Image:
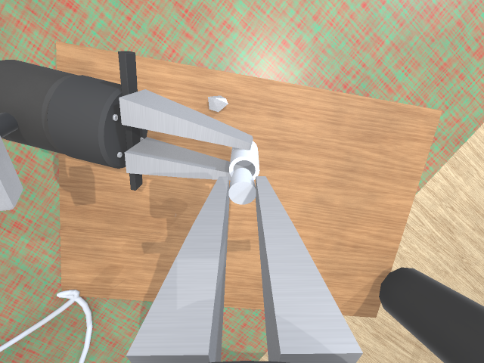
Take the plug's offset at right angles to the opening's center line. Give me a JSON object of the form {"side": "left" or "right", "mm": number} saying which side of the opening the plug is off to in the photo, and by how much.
{"side": "left", "mm": 1.7}

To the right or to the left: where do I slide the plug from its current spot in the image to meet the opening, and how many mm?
To the right, 1.7 mm
